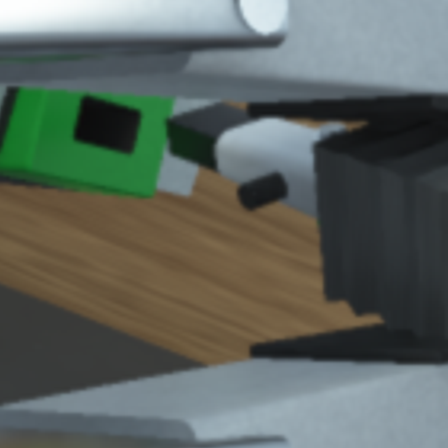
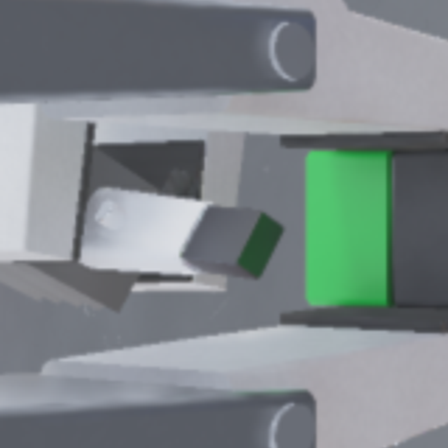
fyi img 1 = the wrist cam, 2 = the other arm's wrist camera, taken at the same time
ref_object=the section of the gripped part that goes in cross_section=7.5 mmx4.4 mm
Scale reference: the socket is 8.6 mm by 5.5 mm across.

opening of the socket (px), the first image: [108, 125]
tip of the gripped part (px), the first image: [194, 127]
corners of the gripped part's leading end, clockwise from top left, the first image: [163, 117], [221, 100], [224, 136], [167, 155]
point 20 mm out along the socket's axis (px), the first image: [238, 135]
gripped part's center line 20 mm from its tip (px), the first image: [314, 171]
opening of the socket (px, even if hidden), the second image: [342, 226]
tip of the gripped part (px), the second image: [261, 245]
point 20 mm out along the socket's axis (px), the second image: [203, 225]
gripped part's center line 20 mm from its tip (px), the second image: [153, 233]
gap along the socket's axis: 11 mm
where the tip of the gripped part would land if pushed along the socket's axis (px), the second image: [337, 246]
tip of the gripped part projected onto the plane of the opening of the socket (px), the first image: [126, 122]

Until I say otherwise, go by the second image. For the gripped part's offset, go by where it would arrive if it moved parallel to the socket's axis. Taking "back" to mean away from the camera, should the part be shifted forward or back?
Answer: back

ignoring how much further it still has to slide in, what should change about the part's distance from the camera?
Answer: make it farther

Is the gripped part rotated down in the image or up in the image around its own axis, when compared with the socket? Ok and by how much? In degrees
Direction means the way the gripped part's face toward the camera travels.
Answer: up, 29.7°

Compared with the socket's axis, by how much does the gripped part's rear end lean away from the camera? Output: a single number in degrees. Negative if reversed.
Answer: 11.2

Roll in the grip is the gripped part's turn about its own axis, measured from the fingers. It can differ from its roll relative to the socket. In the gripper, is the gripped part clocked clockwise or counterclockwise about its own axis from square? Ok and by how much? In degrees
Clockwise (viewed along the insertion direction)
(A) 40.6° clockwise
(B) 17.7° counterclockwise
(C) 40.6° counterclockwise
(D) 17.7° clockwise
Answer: B

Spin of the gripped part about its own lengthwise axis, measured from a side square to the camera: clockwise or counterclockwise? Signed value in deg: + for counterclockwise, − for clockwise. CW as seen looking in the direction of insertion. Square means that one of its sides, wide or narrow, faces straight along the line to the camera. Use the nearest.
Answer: 22.9

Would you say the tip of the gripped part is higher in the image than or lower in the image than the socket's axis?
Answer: lower

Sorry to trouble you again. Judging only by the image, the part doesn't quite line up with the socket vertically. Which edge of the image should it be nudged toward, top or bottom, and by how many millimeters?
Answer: Top, 2 mm

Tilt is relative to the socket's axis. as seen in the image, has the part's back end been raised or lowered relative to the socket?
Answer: it's been raised.

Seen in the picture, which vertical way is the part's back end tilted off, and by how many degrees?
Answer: Up, 3.7°

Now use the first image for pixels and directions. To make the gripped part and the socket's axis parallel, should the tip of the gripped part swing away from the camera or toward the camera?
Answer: toward

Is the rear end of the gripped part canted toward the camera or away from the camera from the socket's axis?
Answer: toward
